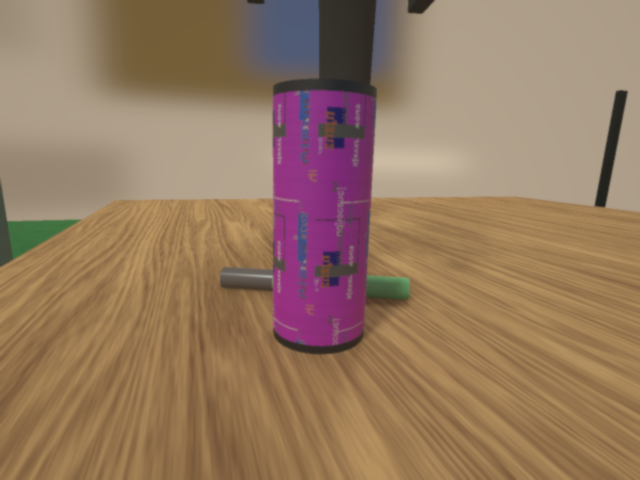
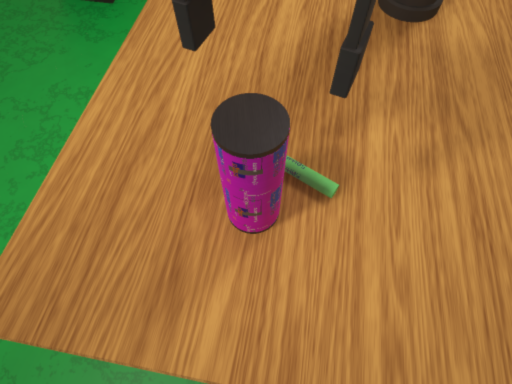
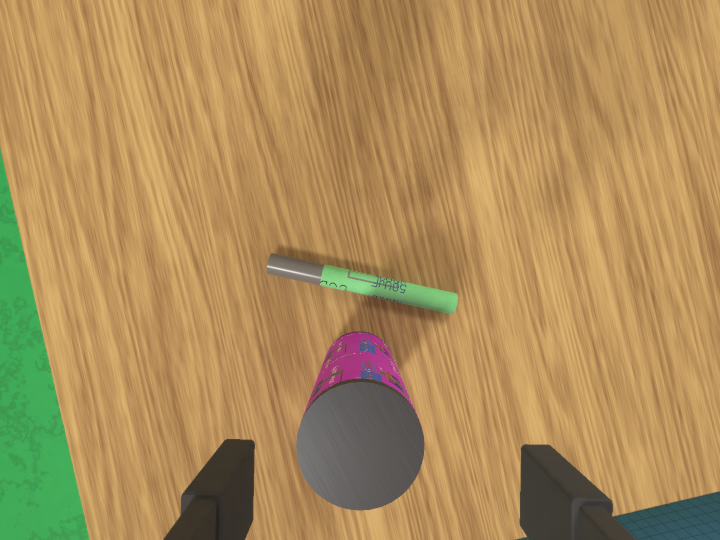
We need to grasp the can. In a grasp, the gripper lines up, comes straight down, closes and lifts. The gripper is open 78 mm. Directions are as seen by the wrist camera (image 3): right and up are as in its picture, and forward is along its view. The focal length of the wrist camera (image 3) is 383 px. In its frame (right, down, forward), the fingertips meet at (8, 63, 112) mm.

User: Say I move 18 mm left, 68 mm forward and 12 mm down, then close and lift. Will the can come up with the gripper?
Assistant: Yes

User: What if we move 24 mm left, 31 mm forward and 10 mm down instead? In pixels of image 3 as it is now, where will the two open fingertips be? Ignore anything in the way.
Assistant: (212, 461) and (421, 465)

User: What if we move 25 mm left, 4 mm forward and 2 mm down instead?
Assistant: (177, 478) and (433, 482)
